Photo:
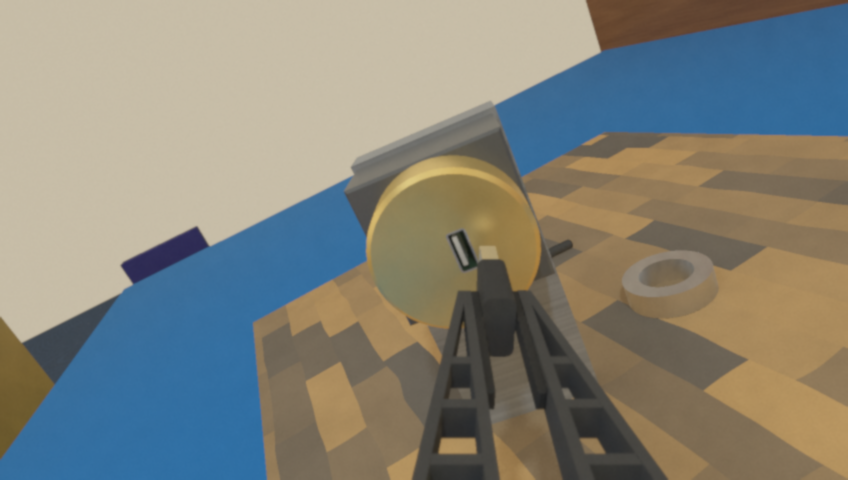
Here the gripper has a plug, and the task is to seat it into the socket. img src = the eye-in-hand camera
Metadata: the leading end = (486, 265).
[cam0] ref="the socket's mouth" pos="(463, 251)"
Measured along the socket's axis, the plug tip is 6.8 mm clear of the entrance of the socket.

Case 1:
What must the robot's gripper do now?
Turn the plug 23.1 deg anticlockwise, as seen from its back end. Move the plug 6 mm to the left and 3 mm toward the viewer. Then push it straight in.

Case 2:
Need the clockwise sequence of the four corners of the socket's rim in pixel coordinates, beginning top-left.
(447, 235), (463, 229), (478, 266), (463, 272)

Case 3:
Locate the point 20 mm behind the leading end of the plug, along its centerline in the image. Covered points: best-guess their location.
(493, 298)

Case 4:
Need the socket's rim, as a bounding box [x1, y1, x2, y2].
[447, 229, 478, 272]

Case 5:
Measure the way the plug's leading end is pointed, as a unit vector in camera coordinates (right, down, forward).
[0.03, -0.36, 0.93]

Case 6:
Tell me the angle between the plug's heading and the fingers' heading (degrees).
3.2 deg

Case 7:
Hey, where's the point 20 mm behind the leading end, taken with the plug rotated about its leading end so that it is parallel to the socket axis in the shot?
(493, 298)

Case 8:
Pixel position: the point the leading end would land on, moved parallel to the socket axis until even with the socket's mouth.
(484, 256)
